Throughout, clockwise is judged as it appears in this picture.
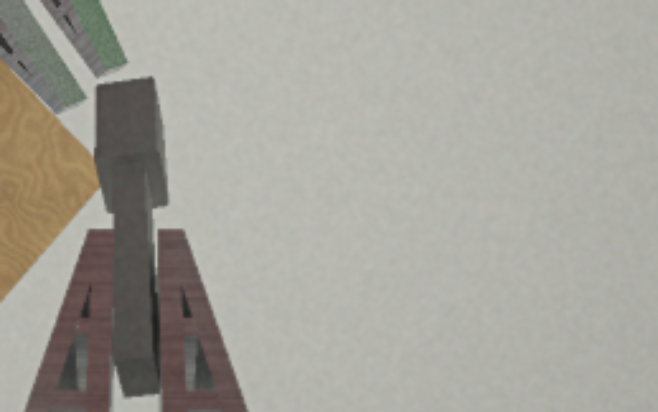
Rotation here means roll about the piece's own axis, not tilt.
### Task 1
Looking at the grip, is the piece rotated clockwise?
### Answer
no
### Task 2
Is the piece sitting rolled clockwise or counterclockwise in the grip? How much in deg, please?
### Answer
counterclockwise, 9 deg
